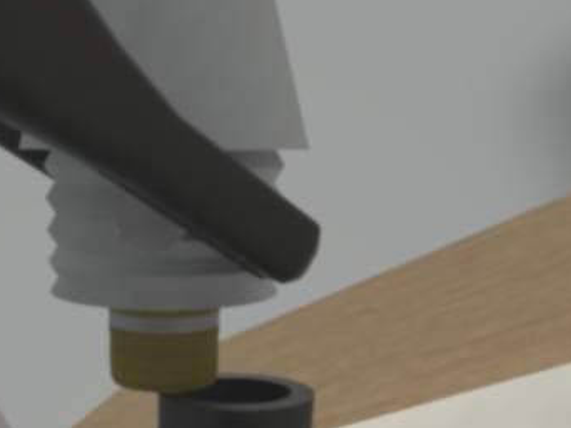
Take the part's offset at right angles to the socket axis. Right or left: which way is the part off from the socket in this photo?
It's off to the left.

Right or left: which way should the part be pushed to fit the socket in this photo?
It should be pushed to the right.

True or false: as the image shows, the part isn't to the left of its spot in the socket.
False

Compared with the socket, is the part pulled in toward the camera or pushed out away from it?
Pushed out

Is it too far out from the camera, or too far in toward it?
Too far out from the camera, 1.7 mm.

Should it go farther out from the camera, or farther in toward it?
Farther in toward the camera, 1.7 mm.

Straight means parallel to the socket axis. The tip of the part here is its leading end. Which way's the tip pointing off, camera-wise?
Away from the camera.
